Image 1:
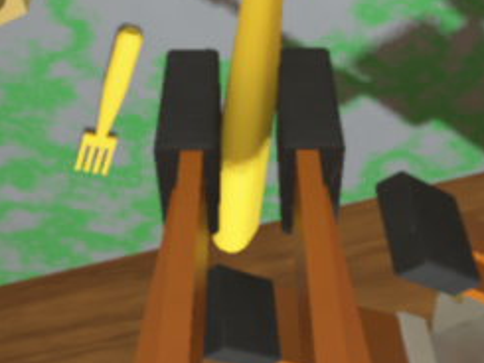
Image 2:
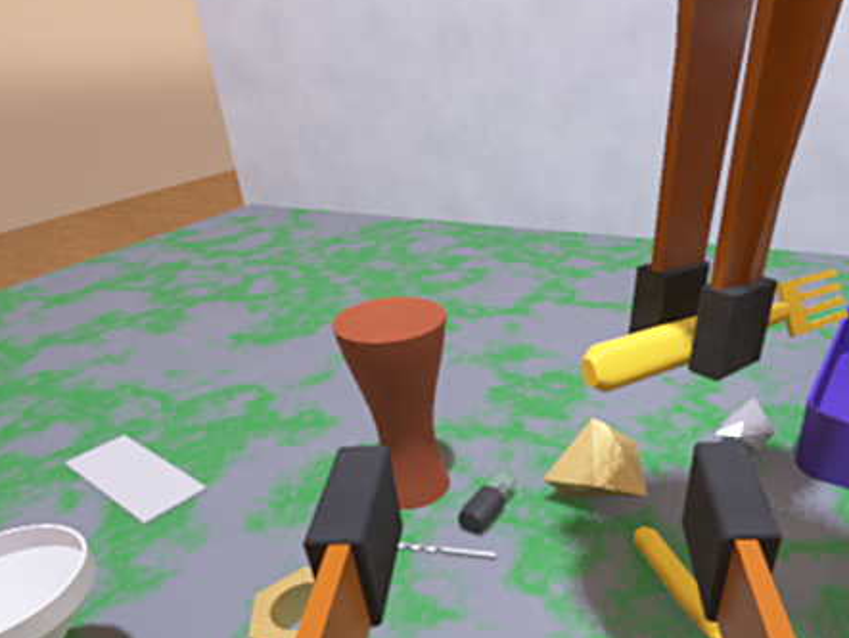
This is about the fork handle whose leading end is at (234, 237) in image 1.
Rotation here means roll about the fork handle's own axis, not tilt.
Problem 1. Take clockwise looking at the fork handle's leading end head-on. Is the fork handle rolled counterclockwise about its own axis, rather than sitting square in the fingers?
yes
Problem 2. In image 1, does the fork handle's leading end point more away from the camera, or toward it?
away
